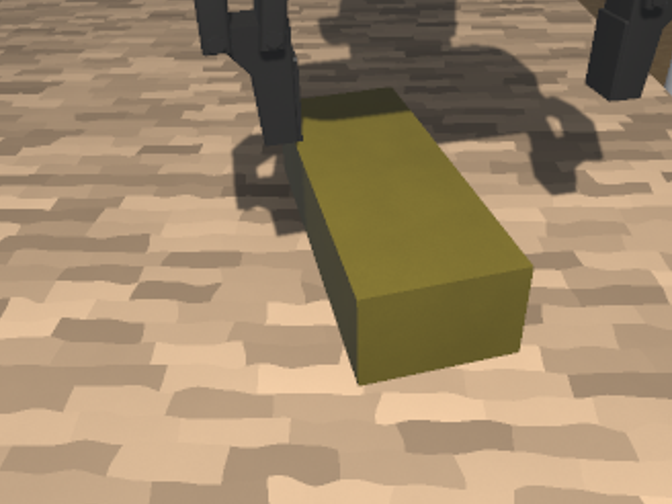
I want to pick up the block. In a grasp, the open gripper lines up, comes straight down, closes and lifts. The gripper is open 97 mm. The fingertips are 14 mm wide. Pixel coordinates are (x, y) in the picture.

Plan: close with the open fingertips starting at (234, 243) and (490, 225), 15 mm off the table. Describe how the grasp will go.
It's held firmly, and lifts cleanly.
